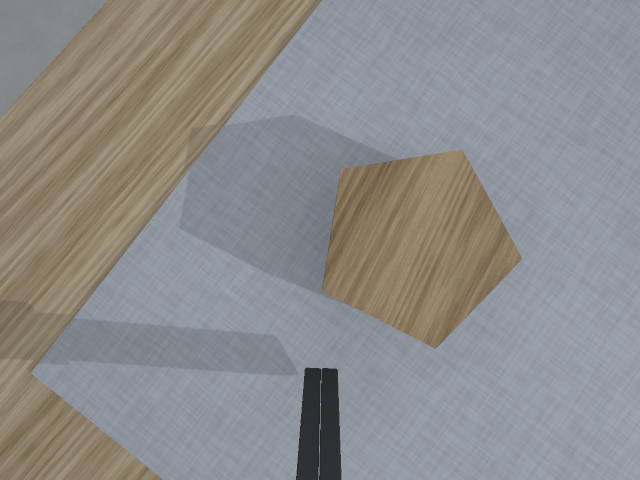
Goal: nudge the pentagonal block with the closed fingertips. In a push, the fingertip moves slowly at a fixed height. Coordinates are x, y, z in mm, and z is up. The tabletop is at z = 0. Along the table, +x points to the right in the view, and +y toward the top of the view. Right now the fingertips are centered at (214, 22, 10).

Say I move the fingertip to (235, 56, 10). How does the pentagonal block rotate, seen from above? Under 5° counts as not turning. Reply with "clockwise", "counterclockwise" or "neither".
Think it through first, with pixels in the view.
The push goes from (321, 380) to (379, 282).
In the view, it goes mostly up.
The center of mass is at (405, 245). Projected to the push's height, it's at (401, 246).
The push's line passes through the center of mass.
Pushing up, through the center of mass, slides it with almost no turn.
Answer: neither
